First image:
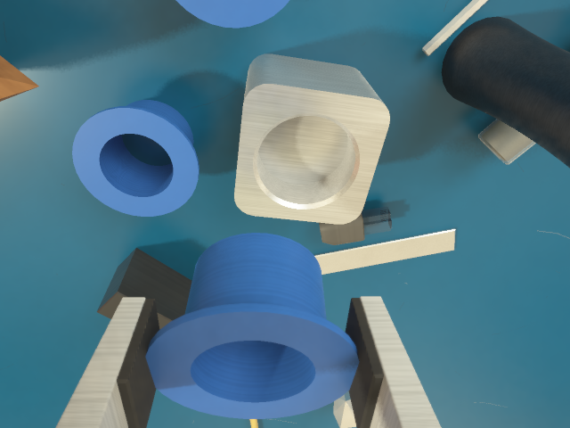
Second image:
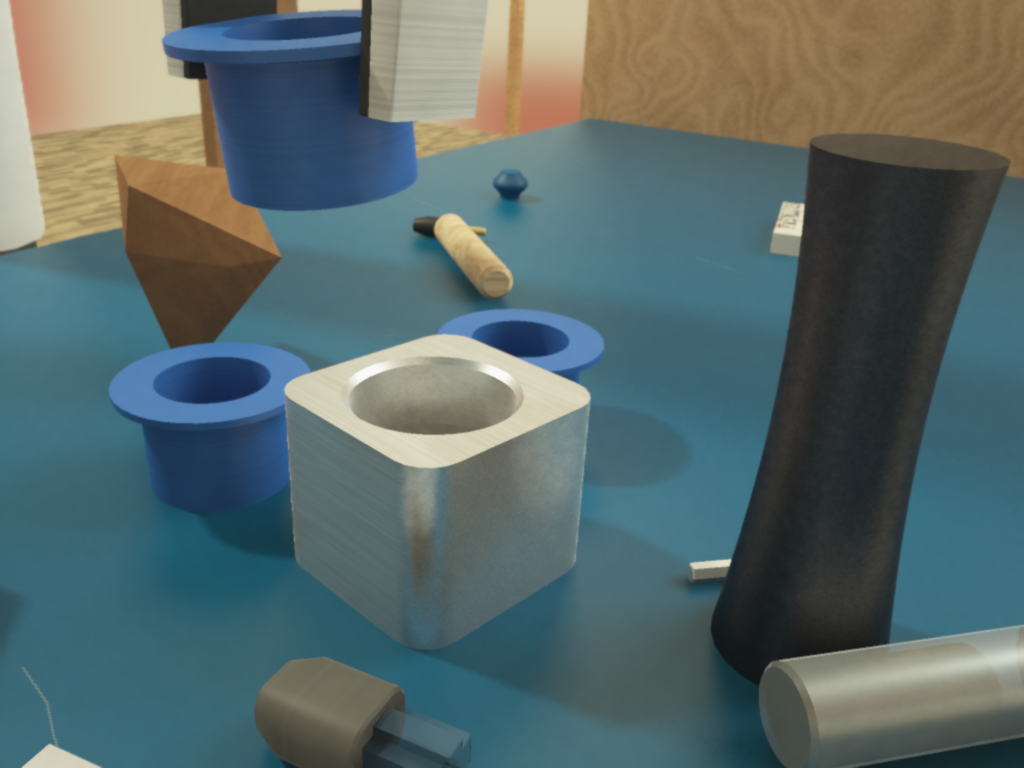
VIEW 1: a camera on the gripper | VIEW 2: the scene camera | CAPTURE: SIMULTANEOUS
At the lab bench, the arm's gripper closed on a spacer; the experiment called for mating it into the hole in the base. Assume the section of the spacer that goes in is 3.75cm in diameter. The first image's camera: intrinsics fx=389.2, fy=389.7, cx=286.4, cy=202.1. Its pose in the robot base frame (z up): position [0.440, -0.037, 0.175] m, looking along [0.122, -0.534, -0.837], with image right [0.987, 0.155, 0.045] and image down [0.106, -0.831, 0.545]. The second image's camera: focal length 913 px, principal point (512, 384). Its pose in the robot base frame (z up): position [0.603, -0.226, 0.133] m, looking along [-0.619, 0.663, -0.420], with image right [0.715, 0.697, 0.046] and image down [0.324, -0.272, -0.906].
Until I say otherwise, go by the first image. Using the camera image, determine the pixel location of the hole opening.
(306, 164)
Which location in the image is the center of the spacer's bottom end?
(258, 278)
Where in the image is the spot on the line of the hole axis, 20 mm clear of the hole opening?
(311, 192)
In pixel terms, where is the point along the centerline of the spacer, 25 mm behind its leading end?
(254, 358)
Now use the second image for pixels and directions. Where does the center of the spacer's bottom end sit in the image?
(325, 181)
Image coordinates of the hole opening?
(433, 392)
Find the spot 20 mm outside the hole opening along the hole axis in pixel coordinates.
(434, 308)
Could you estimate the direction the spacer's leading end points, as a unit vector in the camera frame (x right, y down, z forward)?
[0.04, 0.87, 0.49]
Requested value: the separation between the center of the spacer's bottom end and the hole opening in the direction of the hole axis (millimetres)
46.4 mm
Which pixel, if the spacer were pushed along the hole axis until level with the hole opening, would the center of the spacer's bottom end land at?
(333, 388)
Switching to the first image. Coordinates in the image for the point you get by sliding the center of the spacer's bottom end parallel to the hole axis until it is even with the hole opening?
(260, 195)
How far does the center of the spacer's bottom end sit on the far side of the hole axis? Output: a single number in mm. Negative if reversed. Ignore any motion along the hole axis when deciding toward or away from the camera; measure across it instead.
+12.1
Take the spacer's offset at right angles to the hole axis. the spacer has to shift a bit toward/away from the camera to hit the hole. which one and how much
toward, 12.1 mm
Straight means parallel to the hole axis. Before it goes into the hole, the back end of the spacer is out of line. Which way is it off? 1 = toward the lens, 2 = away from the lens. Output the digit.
2
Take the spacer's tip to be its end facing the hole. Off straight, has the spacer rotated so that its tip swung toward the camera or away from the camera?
Toward the camera
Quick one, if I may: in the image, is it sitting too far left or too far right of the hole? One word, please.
left
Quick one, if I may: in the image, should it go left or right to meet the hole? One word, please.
right
